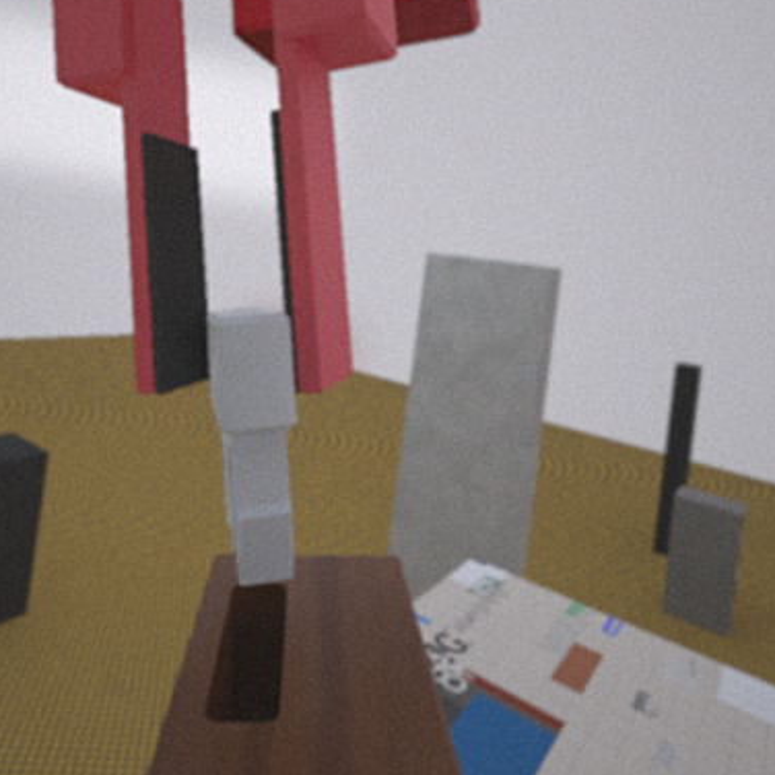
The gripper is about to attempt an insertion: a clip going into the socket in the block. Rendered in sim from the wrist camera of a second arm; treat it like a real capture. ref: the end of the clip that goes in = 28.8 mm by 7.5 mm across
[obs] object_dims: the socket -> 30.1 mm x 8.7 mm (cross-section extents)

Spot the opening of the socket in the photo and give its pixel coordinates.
[252, 641]

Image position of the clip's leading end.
[257, 544]

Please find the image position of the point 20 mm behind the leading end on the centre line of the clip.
[248, 411]

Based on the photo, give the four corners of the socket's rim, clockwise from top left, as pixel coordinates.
[233, 583], [288, 583], [279, 722], [201, 722]

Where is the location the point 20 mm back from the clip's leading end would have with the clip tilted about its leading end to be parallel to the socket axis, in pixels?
[257, 412]

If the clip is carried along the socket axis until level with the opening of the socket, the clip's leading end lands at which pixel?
[257, 596]

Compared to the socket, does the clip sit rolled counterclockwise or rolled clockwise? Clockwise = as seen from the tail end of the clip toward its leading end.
Counterclockwise

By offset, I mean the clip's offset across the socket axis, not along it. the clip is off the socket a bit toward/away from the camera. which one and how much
away, 11.2 mm

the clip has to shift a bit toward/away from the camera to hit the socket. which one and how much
toward, 11.2 mm

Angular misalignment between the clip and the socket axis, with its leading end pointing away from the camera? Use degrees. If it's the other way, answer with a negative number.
-3.1

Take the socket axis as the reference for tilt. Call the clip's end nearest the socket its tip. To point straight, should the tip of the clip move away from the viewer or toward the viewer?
away

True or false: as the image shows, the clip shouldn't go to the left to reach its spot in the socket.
False

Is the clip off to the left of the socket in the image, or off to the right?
It's off to the right.

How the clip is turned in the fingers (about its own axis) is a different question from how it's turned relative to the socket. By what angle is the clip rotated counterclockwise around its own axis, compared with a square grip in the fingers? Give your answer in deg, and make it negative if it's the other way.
31.8
